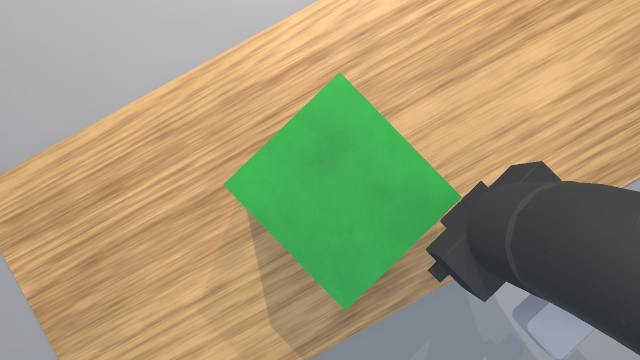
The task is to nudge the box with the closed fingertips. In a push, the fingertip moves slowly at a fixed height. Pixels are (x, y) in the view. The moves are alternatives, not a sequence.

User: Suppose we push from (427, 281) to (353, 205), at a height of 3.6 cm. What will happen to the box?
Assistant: It slides along with almost no turn.

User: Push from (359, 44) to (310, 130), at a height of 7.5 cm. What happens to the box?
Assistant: It slides, and turns counterclockwise by about 20° (seen from above).

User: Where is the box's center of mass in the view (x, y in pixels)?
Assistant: (340, 190)
